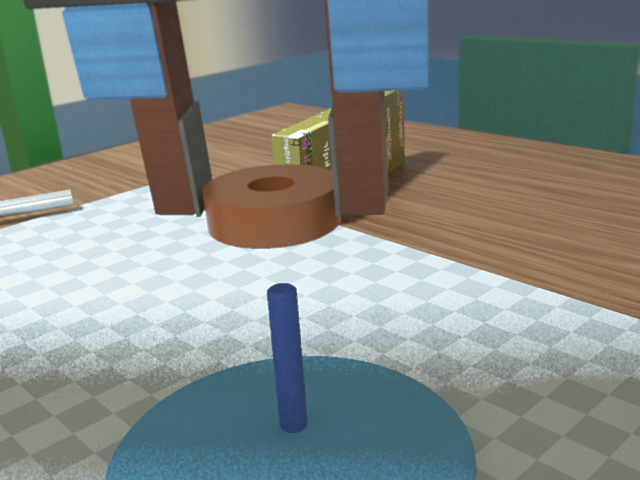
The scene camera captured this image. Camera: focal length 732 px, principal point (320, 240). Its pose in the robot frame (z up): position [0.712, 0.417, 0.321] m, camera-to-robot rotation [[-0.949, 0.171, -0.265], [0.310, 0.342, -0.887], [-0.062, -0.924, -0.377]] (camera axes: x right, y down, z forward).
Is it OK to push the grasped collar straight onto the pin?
Yes. It's lined up and straight, so guide it straight on.
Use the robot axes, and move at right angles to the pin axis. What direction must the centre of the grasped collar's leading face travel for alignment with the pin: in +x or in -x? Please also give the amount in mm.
0 mm
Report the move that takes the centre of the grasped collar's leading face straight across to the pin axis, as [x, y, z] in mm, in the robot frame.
[-0.3, 0.0, 0.0]
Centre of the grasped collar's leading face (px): (274, 223)
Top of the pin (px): (281, 288)
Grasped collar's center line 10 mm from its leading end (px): (271, 187)
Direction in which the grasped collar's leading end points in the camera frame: [0.06, 0.92, 0.38]
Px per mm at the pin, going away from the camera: 1.6
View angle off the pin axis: 64°
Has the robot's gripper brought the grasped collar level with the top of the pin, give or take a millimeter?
No
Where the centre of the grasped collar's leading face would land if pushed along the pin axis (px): (280, 288)
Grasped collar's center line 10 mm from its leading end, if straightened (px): (271, 187)
